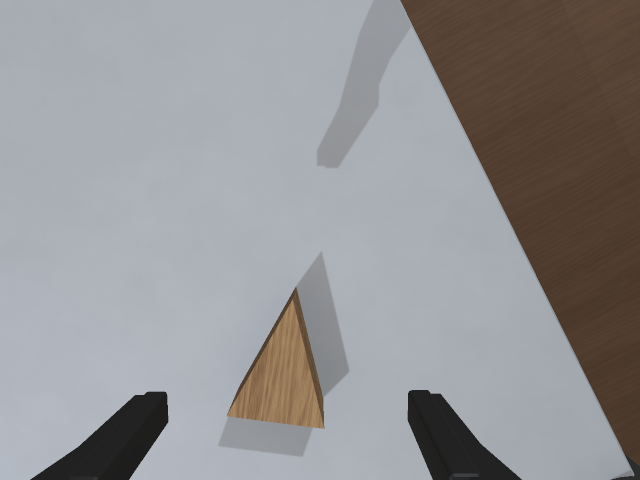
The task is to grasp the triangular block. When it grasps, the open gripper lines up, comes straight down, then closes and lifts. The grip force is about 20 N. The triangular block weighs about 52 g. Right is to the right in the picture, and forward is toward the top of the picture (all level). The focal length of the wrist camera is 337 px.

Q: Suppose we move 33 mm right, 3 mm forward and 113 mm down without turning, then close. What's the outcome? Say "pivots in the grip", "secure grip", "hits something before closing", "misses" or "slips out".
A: hits something before closing

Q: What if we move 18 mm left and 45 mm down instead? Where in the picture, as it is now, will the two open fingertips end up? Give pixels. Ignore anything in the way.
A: (171, 351) and (345, 350)

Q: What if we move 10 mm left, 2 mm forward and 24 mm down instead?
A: (169, 367) and (368, 366)

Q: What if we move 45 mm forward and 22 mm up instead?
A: (126, 299) and (432, 298)

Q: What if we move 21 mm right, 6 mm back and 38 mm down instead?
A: (250, 370) and (431, 369)

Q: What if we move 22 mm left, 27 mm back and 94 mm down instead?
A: (200, 359) and (332, 359)

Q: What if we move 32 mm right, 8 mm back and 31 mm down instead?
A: (270, 382) and (459, 381)

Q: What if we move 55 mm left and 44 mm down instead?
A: (93, 353) and (268, 352)
